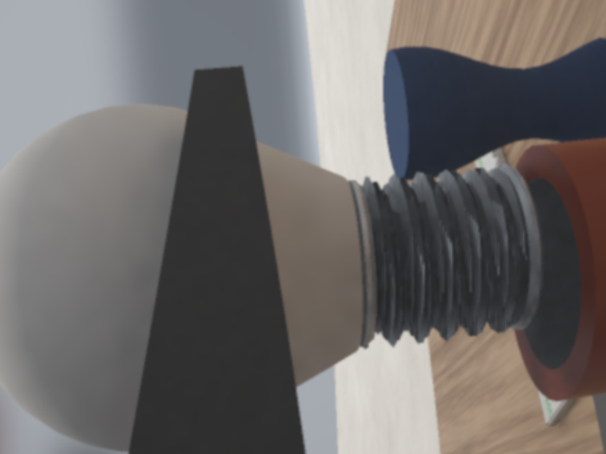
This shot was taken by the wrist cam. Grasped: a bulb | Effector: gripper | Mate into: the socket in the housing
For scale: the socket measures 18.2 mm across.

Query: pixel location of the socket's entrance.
[543, 273]

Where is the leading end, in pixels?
[516, 247]

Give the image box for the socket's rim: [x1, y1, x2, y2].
[513, 177, 581, 369]

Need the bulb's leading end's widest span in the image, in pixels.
155 px

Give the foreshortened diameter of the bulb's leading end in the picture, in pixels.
48 px

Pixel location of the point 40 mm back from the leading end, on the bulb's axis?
[114, 279]

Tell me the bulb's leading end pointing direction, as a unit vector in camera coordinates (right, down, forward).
[0.99, -0.08, -0.12]

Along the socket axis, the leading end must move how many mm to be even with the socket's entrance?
1.0 mm

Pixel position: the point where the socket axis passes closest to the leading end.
[533, 274]

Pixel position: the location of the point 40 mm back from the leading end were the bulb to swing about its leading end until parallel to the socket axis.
[114, 279]

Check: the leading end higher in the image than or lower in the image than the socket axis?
higher

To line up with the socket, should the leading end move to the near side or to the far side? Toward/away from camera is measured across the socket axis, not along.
near side

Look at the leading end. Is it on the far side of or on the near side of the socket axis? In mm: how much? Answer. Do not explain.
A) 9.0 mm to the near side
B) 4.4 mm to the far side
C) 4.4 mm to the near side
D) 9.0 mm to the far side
B

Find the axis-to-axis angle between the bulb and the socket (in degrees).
0.0°
